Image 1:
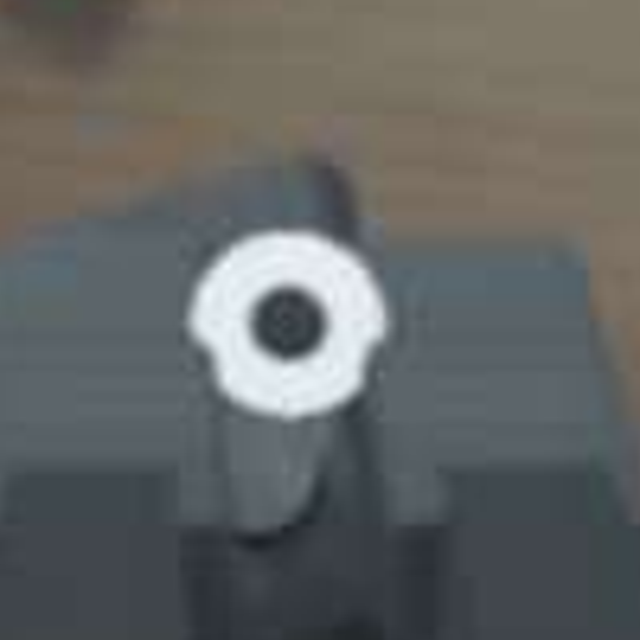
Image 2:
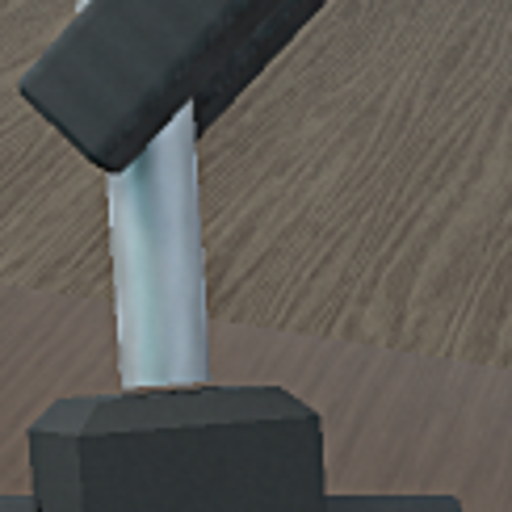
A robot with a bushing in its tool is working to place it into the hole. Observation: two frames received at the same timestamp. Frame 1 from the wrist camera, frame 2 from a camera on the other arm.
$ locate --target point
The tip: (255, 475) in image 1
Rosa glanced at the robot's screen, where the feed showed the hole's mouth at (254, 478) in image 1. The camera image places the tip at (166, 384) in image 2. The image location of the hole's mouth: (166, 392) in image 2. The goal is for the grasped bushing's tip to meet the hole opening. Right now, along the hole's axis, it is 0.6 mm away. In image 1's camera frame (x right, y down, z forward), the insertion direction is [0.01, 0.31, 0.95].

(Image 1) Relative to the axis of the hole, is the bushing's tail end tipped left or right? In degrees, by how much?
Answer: 0°
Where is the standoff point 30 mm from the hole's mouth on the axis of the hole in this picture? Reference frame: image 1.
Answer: (293, 299)
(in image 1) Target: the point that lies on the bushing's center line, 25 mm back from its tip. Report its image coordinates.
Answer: (286, 331)
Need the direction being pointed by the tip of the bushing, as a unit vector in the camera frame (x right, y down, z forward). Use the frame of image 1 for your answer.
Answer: [0.01, 0.31, 0.95]
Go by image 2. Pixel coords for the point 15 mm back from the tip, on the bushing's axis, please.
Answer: (151, 165)
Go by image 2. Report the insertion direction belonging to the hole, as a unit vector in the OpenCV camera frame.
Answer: [0.08, 0.99, 0.11]
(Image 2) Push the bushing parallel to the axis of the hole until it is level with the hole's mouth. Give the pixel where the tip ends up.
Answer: (167, 392)
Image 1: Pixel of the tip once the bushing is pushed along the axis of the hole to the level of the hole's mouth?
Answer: (254, 478)
